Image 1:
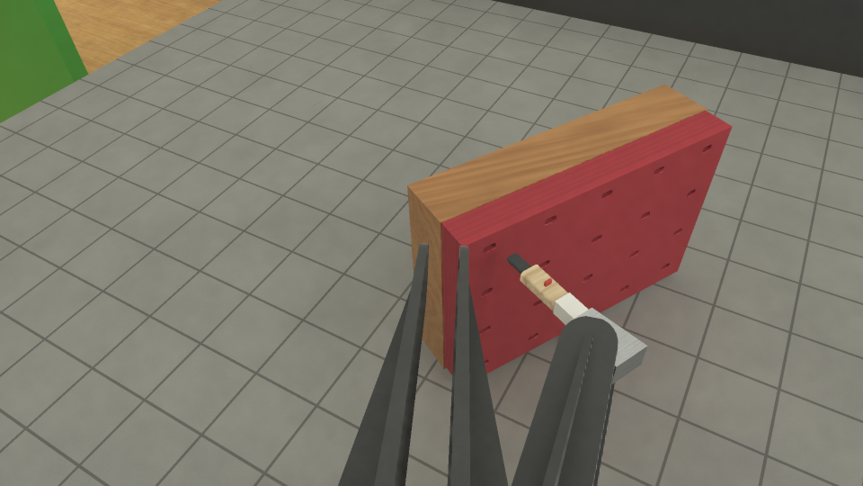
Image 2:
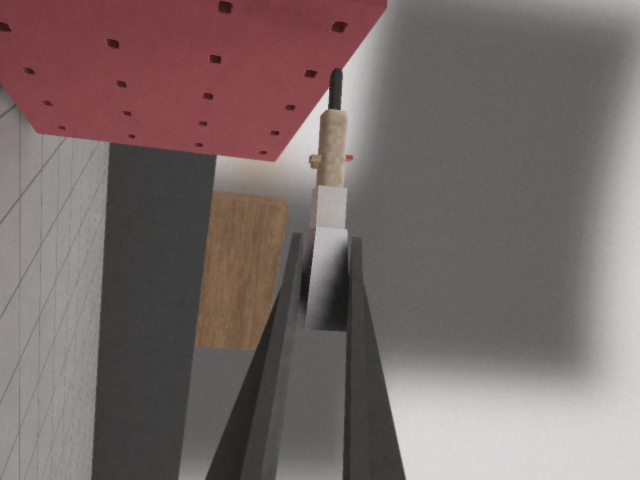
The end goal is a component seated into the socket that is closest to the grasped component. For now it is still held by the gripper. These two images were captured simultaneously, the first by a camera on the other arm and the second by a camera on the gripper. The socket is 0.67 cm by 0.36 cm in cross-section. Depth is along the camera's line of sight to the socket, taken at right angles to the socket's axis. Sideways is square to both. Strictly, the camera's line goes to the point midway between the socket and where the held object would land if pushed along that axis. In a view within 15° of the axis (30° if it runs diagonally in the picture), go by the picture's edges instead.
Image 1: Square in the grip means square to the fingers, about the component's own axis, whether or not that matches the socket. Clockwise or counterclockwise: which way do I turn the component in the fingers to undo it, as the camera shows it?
counterclockwise
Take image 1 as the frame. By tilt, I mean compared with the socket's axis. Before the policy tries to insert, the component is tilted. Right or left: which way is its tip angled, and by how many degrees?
Left, 3 degrees
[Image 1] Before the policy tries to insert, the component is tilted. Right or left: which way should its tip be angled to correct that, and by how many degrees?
Right, 3 degrees
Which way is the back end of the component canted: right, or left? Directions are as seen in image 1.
It's canted right.
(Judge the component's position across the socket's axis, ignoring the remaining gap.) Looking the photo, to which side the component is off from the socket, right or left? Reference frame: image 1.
Right
